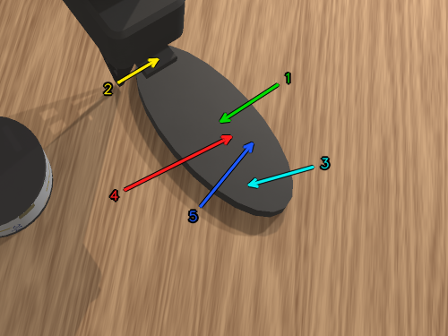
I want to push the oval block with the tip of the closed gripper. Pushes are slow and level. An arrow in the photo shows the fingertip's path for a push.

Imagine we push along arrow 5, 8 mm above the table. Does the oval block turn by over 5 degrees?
Yes
